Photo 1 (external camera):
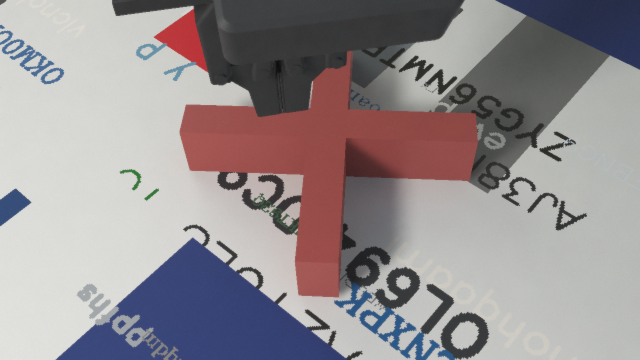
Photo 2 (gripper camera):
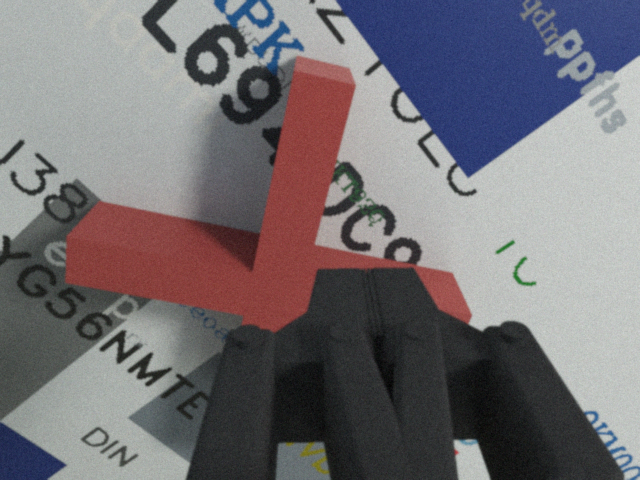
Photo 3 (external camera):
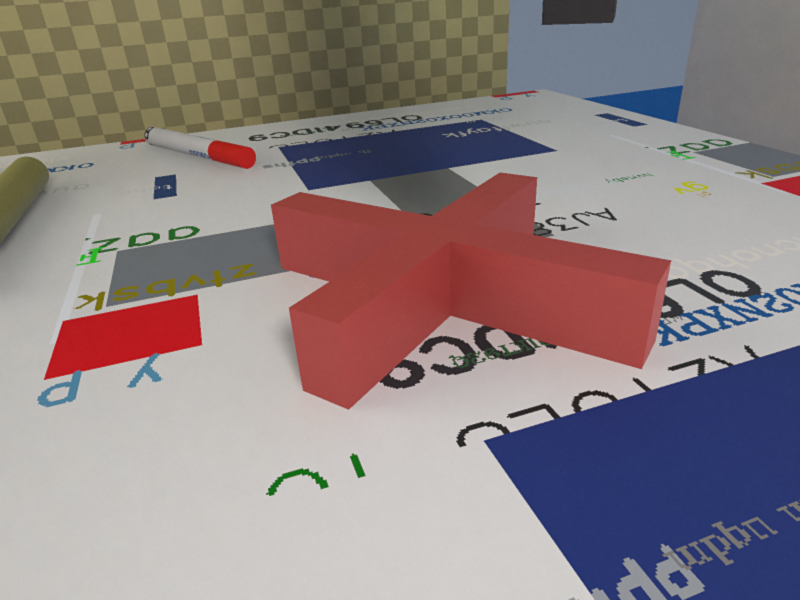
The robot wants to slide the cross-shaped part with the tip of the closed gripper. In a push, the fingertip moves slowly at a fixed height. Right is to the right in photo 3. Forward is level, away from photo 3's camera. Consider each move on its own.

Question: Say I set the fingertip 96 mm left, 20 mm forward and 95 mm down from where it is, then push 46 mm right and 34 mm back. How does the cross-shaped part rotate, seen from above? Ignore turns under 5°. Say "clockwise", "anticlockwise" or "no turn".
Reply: anticlockwise

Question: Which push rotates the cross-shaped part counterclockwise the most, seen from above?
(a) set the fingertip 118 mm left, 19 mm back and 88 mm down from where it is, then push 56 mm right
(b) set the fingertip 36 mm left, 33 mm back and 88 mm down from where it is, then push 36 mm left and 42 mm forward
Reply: (a)

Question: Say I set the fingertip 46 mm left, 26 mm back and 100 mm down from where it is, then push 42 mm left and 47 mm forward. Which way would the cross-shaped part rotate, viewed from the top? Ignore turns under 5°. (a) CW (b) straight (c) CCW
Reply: a

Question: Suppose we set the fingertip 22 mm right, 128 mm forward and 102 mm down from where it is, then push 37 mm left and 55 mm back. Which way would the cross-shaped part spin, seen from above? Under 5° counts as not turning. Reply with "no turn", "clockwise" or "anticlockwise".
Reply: no turn

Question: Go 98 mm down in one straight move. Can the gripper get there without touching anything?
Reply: No.

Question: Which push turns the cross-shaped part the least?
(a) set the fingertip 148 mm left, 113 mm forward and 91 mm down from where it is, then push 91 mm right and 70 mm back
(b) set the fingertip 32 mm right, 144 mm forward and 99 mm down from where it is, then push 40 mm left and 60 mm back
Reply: (b)

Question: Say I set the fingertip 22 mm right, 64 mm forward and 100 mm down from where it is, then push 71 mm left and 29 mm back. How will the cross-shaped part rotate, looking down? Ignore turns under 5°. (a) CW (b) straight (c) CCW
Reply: b

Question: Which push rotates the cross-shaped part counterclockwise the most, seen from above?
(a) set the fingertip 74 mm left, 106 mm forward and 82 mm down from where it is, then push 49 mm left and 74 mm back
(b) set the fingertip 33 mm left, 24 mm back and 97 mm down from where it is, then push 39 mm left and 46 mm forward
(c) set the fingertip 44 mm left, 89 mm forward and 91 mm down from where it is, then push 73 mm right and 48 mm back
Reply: (a)
